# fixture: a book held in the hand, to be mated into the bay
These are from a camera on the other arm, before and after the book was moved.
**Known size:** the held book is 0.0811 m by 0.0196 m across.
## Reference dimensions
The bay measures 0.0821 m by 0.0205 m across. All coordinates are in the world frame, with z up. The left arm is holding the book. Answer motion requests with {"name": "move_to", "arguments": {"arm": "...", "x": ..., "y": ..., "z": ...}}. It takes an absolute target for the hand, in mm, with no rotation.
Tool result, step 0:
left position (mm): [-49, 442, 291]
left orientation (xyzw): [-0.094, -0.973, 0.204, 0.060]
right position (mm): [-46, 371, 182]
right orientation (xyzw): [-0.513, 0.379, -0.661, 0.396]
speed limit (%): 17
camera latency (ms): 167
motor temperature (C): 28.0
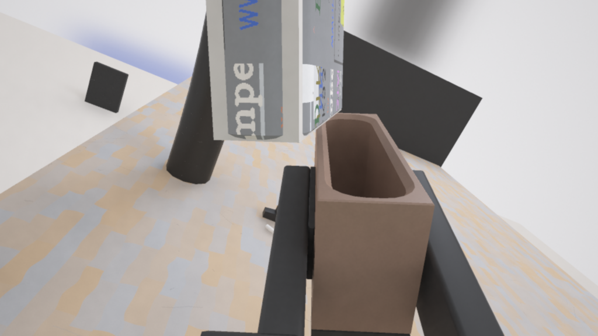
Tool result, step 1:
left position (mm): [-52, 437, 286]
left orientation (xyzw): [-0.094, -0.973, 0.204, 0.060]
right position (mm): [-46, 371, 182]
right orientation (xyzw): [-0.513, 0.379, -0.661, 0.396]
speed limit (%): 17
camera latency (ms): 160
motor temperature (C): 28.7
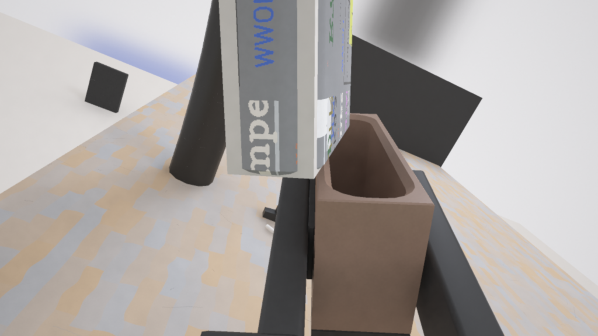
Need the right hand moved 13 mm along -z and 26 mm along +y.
{"name": "move_to", "arguments": {"arm": "right", "x": -46, "y": 397, "z": 169}}
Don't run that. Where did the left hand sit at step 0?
[-49, 442, 291]
